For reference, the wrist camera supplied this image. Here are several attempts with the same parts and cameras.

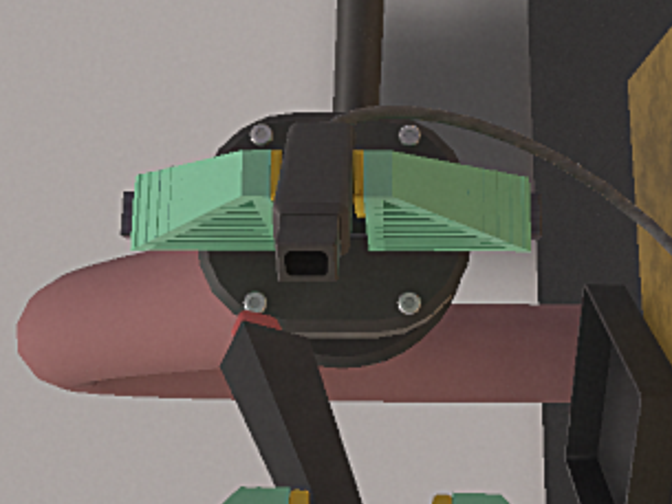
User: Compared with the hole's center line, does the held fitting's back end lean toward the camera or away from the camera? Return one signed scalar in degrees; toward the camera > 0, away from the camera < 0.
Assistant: 12
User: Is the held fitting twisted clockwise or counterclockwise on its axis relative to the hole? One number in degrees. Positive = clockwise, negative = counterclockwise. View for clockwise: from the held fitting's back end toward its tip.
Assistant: 30
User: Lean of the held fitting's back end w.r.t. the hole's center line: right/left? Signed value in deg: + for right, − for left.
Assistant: 18
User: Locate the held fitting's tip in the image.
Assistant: [254, 325]
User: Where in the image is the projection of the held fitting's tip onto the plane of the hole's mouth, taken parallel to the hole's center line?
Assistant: [264, 273]

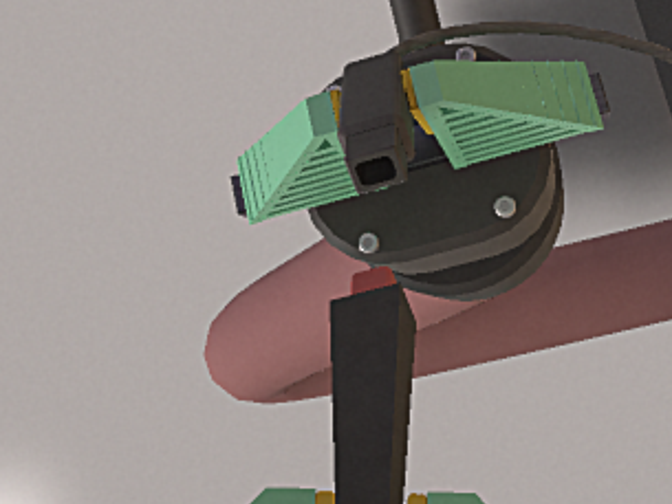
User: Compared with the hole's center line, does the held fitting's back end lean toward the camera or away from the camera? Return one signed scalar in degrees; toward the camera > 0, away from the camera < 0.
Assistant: 0
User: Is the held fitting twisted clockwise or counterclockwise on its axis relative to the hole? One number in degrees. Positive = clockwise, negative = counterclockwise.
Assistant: 0
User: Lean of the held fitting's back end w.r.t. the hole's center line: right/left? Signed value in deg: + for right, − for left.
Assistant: 0
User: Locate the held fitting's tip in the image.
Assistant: [374, 280]
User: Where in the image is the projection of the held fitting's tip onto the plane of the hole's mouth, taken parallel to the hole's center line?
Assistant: [375, 170]

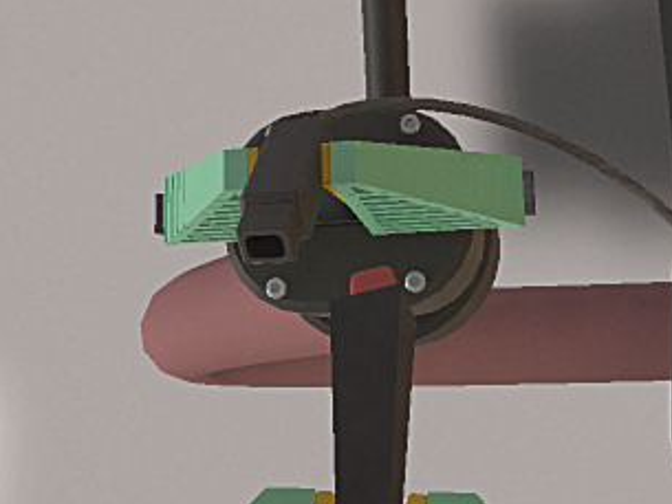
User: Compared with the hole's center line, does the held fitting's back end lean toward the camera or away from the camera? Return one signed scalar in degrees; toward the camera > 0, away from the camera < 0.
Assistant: 2
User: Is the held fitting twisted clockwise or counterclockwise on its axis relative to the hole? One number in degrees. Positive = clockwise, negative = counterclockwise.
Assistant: -9
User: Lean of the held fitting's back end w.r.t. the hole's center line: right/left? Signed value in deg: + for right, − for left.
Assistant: 6
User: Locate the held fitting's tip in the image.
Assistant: [374, 280]
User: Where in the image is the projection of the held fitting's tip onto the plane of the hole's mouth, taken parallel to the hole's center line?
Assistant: [389, 196]

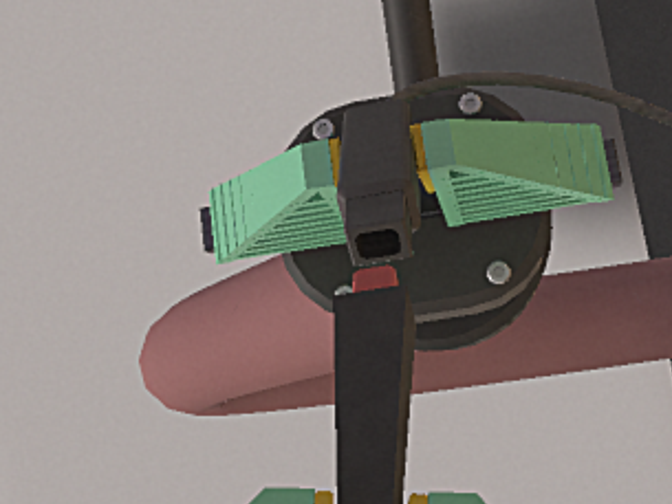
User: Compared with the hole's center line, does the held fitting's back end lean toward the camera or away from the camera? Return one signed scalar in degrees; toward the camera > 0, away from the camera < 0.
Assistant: 0
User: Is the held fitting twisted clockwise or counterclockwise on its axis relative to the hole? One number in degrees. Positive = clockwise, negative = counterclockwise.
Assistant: 0
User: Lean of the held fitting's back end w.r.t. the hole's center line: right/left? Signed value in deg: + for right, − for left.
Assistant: 0
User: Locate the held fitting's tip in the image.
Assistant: [376, 278]
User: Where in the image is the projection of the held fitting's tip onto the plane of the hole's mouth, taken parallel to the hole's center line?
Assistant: [376, 244]

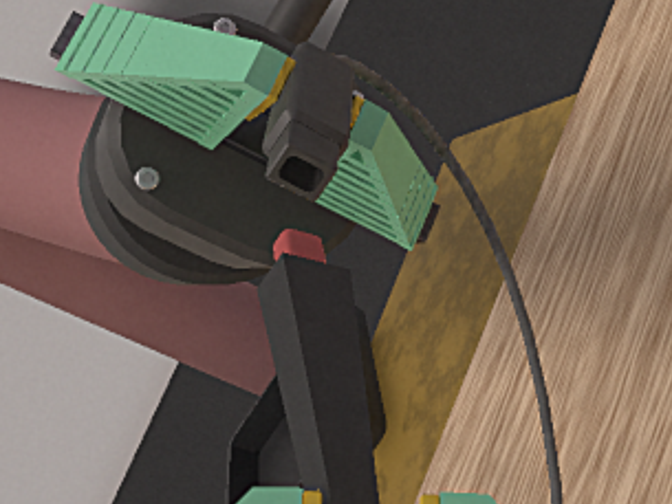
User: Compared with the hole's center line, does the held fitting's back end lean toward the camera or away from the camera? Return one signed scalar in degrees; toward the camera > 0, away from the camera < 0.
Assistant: -8
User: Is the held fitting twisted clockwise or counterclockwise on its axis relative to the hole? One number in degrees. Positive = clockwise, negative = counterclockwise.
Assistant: -2
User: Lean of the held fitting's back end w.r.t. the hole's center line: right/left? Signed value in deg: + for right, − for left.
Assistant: 13
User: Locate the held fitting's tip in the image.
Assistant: [297, 242]
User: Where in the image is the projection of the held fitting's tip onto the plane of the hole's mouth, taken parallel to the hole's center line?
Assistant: [308, 163]

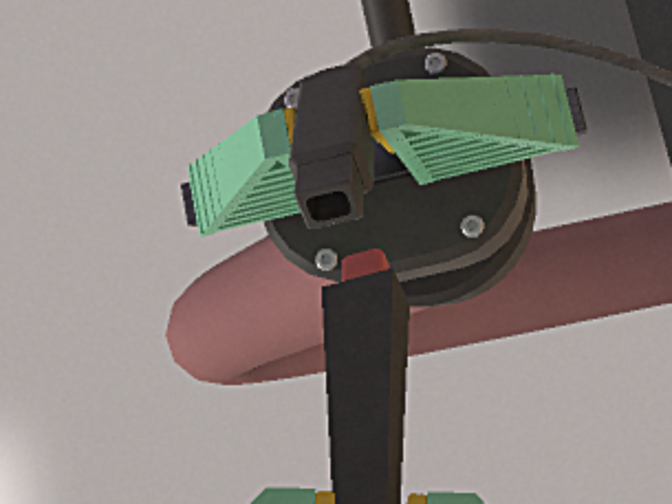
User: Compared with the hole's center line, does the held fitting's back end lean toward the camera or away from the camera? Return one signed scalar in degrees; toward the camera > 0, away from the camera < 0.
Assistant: -2
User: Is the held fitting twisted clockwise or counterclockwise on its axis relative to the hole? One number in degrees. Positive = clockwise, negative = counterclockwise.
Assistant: -3
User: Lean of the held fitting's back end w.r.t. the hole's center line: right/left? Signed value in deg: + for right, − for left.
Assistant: 1
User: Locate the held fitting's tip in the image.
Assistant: [366, 262]
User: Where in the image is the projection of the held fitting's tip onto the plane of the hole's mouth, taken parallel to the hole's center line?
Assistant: [366, 197]
